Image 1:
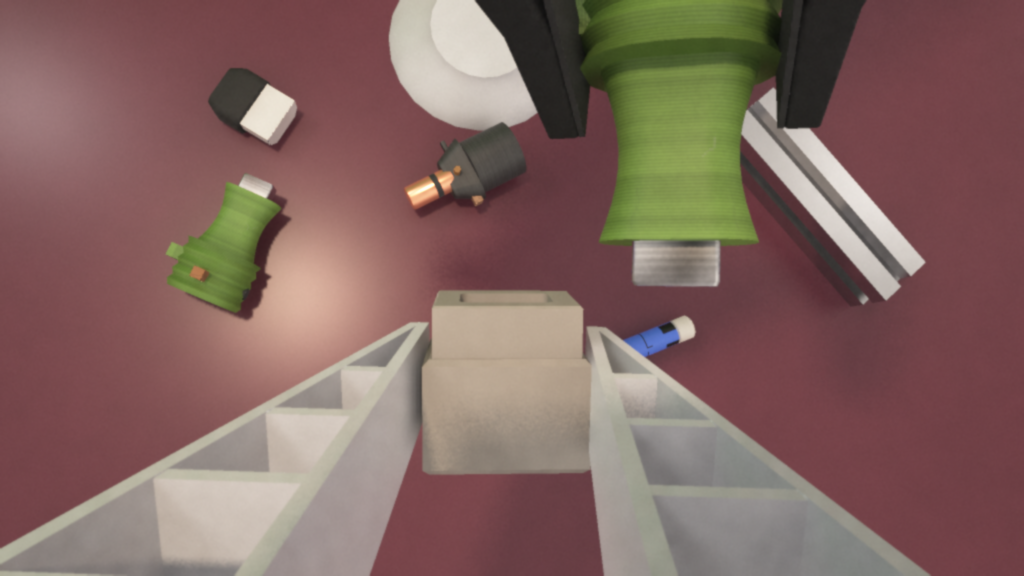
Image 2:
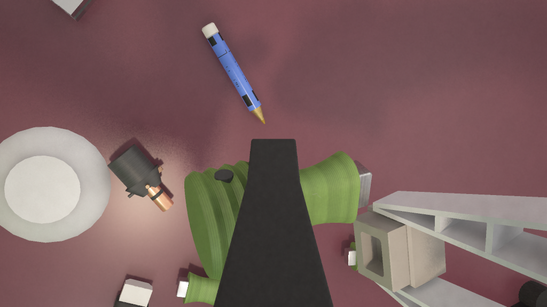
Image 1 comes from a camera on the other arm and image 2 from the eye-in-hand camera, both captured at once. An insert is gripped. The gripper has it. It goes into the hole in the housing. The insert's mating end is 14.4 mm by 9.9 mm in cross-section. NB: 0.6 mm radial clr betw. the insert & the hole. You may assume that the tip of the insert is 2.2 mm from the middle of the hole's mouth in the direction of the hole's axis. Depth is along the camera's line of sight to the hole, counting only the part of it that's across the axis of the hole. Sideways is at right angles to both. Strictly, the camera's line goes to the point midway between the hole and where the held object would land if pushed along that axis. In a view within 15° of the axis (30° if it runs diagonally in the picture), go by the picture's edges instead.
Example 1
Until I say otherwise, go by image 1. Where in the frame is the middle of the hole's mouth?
(505, 297)
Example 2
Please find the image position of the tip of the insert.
(676, 286)
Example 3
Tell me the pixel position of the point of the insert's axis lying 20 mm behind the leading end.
(677, 169)
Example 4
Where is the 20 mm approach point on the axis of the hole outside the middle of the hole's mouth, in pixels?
(506, 179)
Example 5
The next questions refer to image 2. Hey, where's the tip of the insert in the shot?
(362, 182)
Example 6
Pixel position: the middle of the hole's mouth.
(372, 254)
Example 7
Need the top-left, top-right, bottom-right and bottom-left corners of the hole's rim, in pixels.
(360, 230), (380, 239), (384, 278), (363, 267)
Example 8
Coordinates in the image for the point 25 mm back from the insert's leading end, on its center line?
(299, 199)
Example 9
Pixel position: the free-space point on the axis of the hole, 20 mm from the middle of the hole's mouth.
(329, 273)
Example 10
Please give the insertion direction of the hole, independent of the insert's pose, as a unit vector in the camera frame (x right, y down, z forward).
[0.86, -0.24, 0.46]
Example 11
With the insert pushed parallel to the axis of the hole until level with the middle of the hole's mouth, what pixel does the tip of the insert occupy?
(367, 181)
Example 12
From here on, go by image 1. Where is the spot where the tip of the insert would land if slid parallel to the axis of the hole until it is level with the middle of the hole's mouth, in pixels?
(675, 298)
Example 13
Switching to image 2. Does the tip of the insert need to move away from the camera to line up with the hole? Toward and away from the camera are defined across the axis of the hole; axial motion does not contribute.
yes
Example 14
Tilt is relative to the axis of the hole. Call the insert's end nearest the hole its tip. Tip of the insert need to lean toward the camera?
No
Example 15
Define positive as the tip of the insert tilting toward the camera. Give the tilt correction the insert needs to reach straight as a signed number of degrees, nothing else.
-6
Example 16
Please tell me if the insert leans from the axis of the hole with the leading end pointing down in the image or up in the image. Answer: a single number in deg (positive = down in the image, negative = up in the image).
4
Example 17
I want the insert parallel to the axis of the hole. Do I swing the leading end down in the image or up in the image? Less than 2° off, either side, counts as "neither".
up
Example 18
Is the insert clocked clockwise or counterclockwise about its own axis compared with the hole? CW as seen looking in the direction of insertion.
clockwise
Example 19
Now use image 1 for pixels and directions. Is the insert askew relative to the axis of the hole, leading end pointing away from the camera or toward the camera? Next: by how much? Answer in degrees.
toward, 8°
